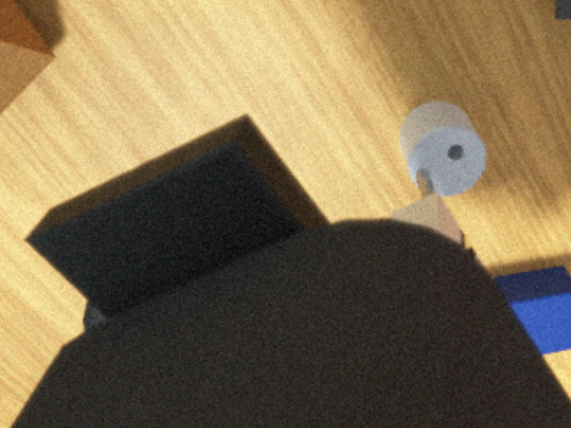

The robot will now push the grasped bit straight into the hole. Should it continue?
No. Shift the grasped bit 10.5 mm to the right and 1.1 mm nearer to the camera. Then slide it straight in.
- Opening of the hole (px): (456, 152)
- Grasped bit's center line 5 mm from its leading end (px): (424, 183)
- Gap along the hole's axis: 1.5 mm
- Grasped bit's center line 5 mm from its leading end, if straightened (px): (425, 183)
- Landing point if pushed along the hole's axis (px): (421, 172)
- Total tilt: 2°
